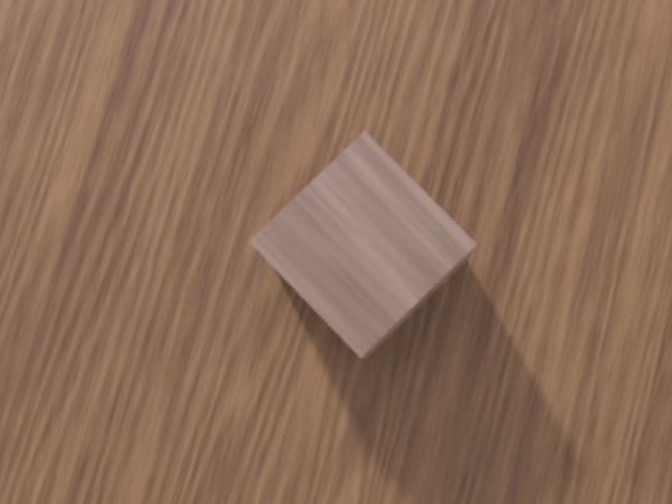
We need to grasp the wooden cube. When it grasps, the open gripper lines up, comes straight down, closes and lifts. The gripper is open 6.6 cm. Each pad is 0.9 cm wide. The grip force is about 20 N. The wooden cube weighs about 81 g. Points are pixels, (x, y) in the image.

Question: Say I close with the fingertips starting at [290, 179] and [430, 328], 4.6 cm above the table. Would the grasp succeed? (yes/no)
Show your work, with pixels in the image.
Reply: Way in: clear.
The fingers overlap it by 0.5 cm from their tips.
Width at the pads: 5.0 cm
Once gripped, the pads press on it head-on.
Weight: about 81 g
Center of mass: [365, 251], 0.3 cm horizontally from the middle of where it's gripped
The pads can hold that.
Answer: yes
